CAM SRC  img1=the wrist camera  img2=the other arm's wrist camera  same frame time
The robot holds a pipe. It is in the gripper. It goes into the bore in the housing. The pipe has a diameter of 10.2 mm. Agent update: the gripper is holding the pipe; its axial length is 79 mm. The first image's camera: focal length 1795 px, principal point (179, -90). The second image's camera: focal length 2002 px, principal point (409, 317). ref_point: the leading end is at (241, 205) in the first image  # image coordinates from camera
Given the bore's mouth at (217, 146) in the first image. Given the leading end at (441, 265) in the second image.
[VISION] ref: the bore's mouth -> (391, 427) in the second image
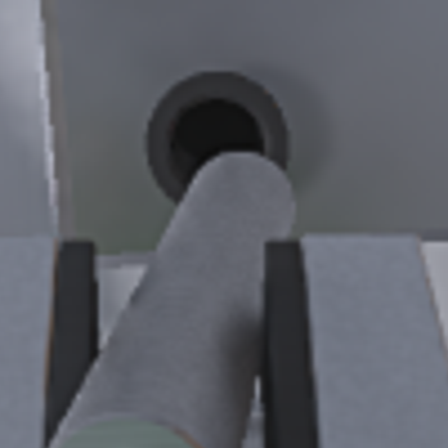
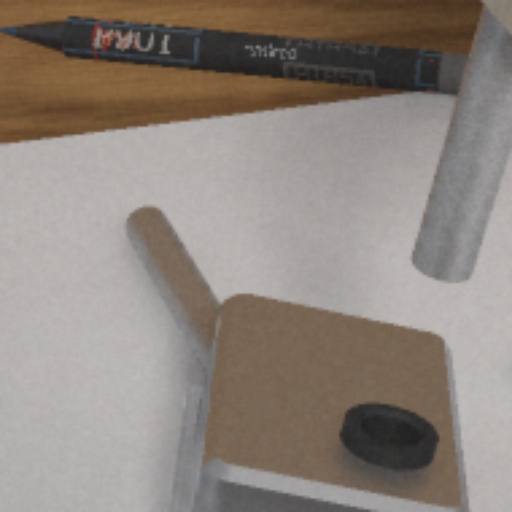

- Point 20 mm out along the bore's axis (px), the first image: (222, 178)
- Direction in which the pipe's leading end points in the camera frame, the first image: [0.11, -0.04, 0.99]
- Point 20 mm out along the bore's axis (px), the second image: (421, 320)
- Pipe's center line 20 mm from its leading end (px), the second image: (474, 156)
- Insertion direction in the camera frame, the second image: [-0.24, 0.88, 0.41]
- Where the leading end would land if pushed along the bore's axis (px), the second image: (397, 424)
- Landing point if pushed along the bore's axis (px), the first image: (231, 154)
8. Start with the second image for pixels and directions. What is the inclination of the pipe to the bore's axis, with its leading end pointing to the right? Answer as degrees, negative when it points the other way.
-1
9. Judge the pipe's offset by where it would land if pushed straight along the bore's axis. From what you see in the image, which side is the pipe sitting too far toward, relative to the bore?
The right
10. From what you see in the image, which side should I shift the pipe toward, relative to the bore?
The left
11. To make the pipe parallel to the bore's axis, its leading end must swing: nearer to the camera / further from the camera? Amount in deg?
Nearer, 6°
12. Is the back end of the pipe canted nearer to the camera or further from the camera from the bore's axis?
Nearer
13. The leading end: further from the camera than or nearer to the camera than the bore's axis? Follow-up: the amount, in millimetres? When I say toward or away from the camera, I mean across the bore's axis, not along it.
Further, 1.6 mm
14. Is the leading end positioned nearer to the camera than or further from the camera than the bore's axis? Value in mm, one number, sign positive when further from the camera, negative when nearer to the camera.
+1.6
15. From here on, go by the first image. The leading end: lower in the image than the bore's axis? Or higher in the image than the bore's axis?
Lower
